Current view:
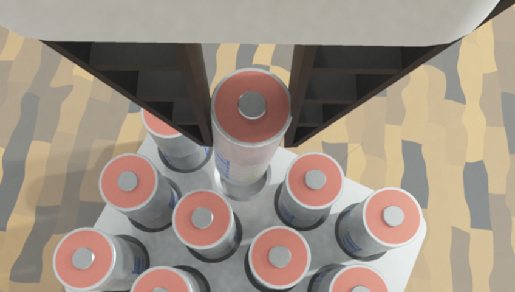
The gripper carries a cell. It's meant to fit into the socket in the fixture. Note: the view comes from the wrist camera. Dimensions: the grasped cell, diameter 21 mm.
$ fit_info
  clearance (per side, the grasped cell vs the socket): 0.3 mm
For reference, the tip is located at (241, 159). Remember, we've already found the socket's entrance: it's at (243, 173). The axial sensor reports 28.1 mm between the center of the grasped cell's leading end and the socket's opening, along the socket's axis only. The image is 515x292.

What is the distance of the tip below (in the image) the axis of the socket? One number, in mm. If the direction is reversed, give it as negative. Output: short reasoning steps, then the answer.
Tip at (241, 159), socket at (243, 173)
Gap along the axis ≈ 28.1 mm
Pushed straight in, it lands at (243, 175)
Its miss has a component of 2.3 px down in the image
Scale that way ≈ 2.17 px/mm
Offset = 2.3 / 2.17 = 1.1 mm
Answer: 1.1

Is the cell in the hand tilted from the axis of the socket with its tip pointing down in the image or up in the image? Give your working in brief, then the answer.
Tip at (241, 159)
50 mm back along its center line: (248, 126)
If it were straight, that would be at (237, 115)
The difference has a component of 11.2 px down in the image
At about 3.23 px/mm, that's 11.2 / 3.23 = 3.5 mm
Its back end leans asin(3.5 / 50) = 4° that way, so its tip points up in the image
Answer: up

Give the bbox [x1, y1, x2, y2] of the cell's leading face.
[214, 133, 268, 185]

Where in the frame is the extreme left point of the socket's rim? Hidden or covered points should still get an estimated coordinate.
(219, 173)

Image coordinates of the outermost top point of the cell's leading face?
(241, 133)

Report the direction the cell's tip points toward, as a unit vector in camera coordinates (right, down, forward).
[-0.07, 0.22, 0.97]

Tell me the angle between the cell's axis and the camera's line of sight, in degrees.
11°
